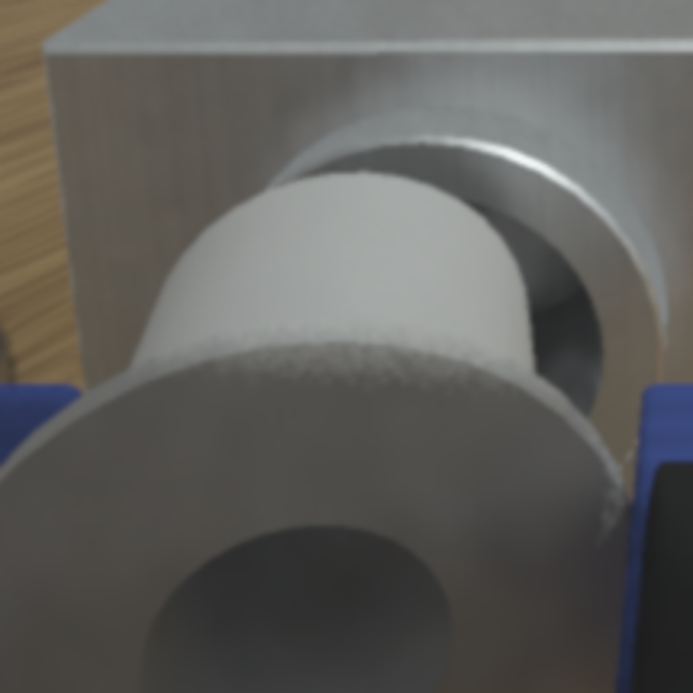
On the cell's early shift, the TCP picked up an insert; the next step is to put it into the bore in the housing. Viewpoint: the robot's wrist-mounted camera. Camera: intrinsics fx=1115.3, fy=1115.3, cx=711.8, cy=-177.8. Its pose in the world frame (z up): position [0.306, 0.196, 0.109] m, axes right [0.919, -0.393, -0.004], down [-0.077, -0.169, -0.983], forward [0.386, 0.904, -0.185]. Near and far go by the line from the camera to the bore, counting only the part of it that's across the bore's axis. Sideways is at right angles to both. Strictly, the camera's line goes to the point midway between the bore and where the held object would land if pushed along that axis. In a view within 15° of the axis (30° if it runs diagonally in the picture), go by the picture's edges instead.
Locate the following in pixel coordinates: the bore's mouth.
(434, 352)

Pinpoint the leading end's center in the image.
(345, 340)

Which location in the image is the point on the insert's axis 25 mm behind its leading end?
(304, 625)

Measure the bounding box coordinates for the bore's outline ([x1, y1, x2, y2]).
[264, 197, 602, 498]

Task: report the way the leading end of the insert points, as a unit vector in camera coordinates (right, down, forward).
[-0.22, -0.19, 0.95]

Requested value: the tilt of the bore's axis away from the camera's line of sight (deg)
38.0°

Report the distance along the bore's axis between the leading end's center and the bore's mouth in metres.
0.0058 m

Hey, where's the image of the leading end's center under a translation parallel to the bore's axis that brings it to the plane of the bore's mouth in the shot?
(368, 294)

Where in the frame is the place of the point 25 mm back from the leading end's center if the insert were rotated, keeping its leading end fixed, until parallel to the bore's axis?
(198, 630)

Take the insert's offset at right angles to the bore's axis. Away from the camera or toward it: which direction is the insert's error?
Toward the camera.

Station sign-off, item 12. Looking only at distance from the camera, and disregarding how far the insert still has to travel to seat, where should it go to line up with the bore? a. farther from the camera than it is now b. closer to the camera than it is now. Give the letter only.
a

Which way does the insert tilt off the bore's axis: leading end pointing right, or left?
Left

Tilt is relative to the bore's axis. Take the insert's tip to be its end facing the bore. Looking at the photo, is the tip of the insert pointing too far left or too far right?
It's pointing too far left.

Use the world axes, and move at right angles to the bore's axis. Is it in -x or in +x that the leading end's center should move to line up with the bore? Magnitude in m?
+x, 0.0048 m

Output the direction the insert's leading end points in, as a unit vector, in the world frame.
[0.18, 0.98, 0.01]

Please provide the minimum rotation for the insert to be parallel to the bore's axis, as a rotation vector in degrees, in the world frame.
[-1, 0, -13]

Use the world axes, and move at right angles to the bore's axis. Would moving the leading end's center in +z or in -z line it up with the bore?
-z
